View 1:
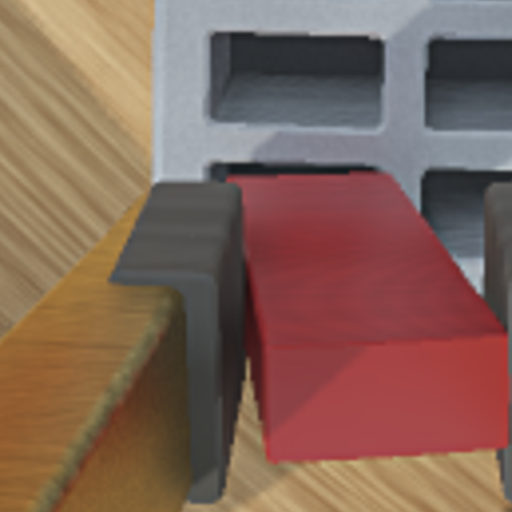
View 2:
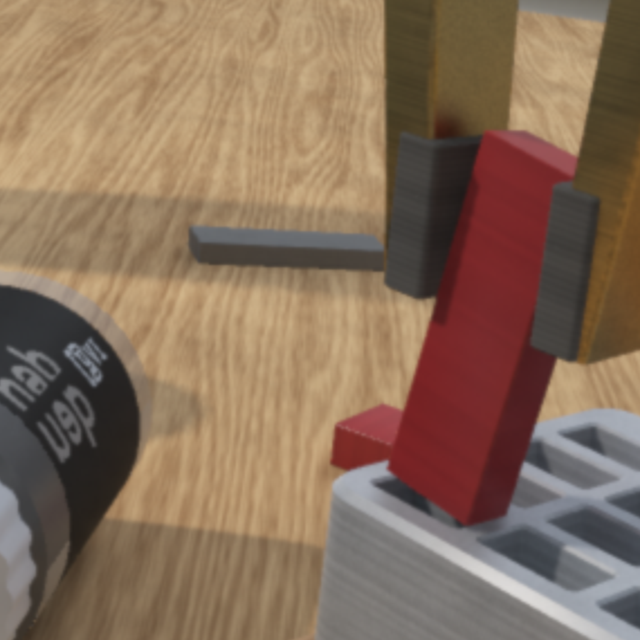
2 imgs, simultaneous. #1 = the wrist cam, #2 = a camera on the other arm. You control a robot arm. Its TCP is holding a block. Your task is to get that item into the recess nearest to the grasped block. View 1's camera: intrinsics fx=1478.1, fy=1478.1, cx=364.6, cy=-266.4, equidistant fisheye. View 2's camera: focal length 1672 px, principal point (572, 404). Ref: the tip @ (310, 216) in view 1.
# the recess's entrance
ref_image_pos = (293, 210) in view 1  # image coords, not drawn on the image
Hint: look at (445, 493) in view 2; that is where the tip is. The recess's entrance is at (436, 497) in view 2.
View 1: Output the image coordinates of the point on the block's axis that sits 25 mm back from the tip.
(332, 269)
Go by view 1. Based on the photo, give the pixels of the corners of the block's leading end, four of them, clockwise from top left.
(225, 176), (392, 171), (392, 254), (227, 259)
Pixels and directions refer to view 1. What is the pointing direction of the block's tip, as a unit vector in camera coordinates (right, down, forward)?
[-0.14, 0.07, 0.99]
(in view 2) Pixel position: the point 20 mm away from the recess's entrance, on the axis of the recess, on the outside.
(450, 398)
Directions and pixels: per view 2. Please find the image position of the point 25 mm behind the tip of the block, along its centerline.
(482, 373)
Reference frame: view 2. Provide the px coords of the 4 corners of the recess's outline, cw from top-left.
(370, 481), (418, 469), (503, 513), (455, 528)
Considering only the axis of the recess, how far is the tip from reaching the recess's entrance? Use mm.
1.9 mm
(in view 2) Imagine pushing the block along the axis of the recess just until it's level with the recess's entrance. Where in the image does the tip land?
(444, 502)
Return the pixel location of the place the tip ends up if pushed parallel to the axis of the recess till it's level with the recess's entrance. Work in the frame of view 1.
(310, 211)
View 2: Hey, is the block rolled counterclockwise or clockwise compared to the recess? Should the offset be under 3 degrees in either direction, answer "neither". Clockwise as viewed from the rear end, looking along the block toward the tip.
neither
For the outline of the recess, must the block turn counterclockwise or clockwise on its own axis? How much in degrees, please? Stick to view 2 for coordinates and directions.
2 degrees clockwise
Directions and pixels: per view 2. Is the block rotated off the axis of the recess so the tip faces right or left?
left
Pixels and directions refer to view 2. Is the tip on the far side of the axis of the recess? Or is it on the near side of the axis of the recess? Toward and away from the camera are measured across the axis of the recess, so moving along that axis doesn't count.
near side
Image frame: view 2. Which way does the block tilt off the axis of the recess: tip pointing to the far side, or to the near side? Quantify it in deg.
3 degrees to the far side
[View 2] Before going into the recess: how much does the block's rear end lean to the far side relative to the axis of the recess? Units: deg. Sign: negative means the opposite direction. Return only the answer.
-3
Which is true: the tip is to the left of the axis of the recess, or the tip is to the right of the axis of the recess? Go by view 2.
right
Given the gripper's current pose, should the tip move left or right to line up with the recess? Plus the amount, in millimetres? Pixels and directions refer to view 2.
1.7 mm left
